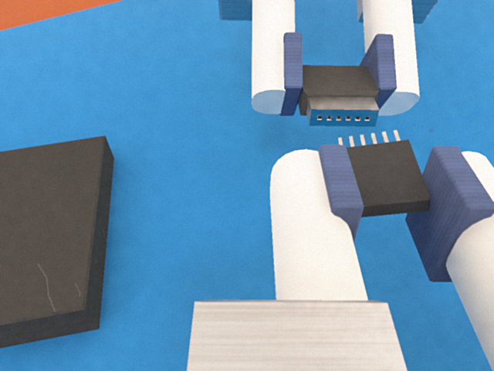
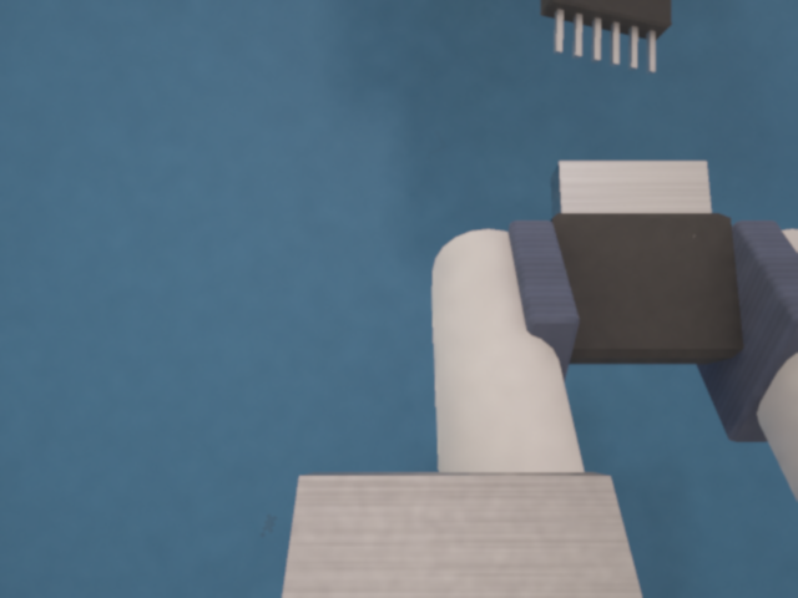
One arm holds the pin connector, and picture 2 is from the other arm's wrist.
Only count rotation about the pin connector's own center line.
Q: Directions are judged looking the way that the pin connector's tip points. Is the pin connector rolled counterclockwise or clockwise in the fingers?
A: counterclockwise
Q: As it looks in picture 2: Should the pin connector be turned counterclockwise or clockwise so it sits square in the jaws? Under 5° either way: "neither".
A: counterclockwise
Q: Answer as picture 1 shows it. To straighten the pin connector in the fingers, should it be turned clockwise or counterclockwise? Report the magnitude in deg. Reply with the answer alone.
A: 13.2° clockwise
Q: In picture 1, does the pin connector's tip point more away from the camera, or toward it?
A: away
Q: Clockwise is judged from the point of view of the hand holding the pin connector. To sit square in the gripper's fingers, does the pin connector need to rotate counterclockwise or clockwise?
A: clockwise
